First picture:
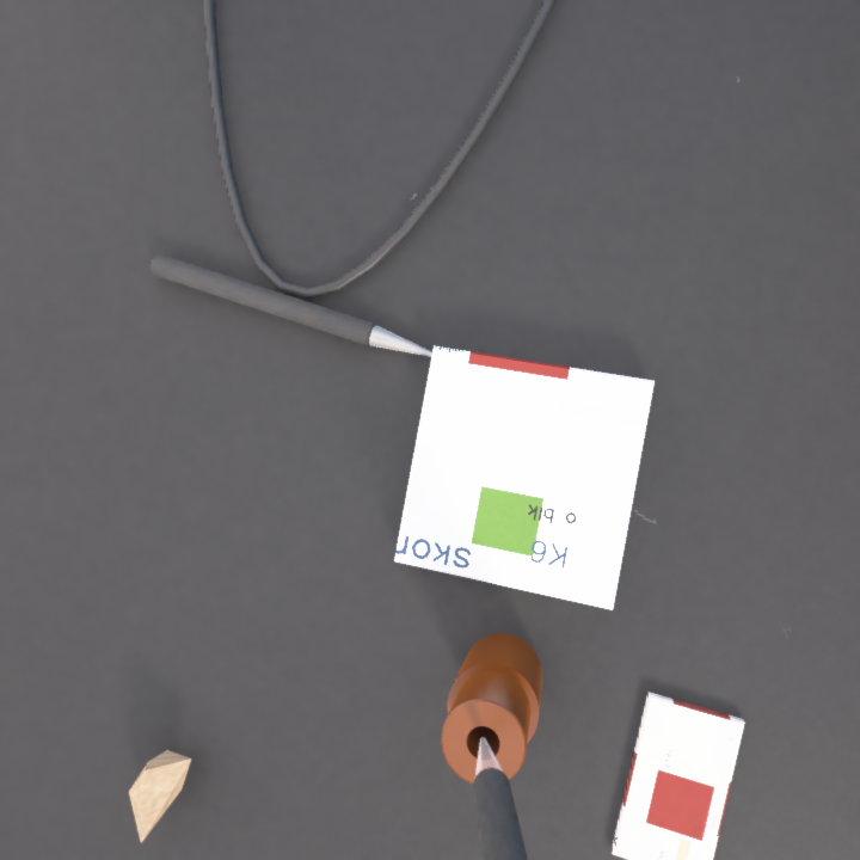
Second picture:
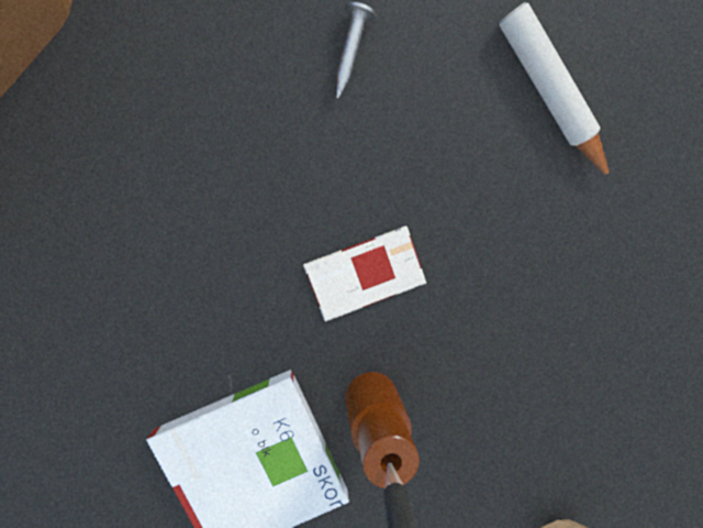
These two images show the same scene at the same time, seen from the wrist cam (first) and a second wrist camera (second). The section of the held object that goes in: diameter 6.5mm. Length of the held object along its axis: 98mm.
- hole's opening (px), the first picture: [483, 743]
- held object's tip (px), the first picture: [483, 740]
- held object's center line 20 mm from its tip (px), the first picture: [491, 784]
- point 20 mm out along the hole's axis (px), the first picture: [471, 784]
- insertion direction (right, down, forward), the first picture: [0.19, 0.04, 0.98]
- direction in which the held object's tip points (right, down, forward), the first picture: [0.00, 0.02, 1.00]
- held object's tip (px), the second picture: [389, 464]
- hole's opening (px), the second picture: [391, 463]
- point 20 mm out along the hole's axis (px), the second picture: [403, 502]
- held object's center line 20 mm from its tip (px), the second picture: [395, 493]
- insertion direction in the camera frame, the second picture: [-0.09, -0.15, 0.98]
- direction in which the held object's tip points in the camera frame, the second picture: [0.00, 0.02, 1.00]
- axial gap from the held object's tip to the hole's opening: 0.3 mm
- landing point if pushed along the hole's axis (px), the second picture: [389, 464]
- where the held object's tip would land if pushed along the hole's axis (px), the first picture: [483, 739]
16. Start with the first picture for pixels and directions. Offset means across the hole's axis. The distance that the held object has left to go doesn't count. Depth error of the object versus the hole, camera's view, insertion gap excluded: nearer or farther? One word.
nearer
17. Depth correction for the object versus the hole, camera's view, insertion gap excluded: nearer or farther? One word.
farther
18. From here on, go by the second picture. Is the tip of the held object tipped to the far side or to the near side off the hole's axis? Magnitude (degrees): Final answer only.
far side, 11°
